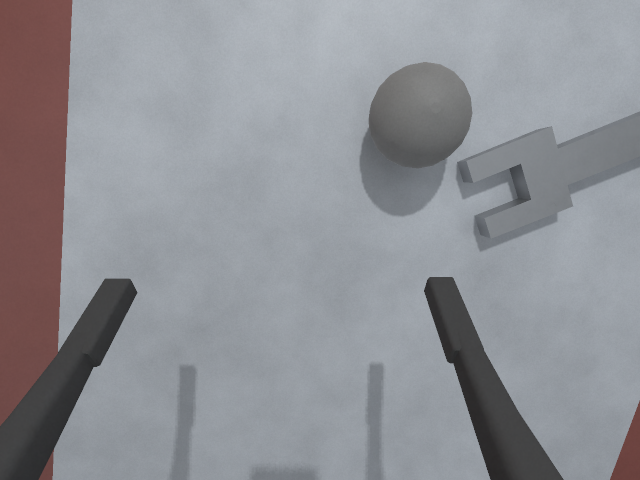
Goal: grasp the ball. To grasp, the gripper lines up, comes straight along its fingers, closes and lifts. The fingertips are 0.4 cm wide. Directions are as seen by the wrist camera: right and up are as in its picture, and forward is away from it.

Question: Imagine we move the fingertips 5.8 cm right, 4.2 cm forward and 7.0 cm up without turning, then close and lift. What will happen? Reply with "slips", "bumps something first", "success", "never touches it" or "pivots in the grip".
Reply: success

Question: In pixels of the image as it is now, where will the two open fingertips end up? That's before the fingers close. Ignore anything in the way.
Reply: [319, 112] and [526, 114]

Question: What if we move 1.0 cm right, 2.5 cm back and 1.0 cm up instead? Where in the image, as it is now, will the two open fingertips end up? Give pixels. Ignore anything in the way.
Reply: [119, 257] and [494, 256]
